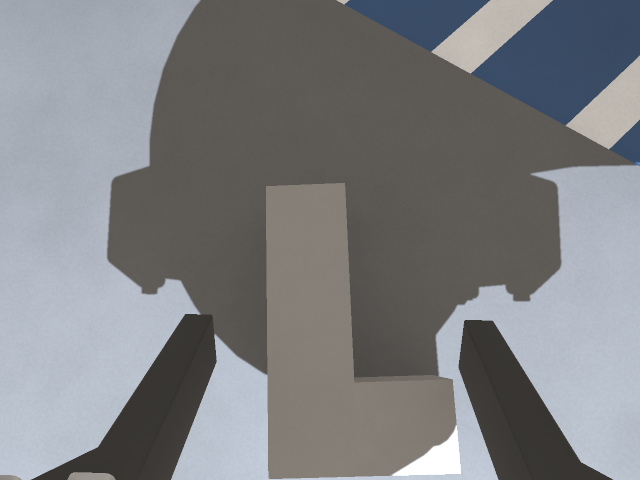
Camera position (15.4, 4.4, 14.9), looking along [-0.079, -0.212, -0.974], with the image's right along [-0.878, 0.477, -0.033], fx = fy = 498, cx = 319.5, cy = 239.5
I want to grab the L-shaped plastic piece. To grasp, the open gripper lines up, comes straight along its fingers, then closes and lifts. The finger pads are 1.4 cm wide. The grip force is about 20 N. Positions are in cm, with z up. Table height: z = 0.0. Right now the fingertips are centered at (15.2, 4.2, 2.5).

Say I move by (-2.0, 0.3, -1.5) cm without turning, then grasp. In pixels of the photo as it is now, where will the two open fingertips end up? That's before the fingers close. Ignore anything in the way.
(295, 314) and (514, 319)

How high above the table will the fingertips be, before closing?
1.0 cm

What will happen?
A finger hits the L-shaped plastic piece on the way in.

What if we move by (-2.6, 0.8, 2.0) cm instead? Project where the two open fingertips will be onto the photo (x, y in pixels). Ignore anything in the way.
(322, 308) and (616, 314)
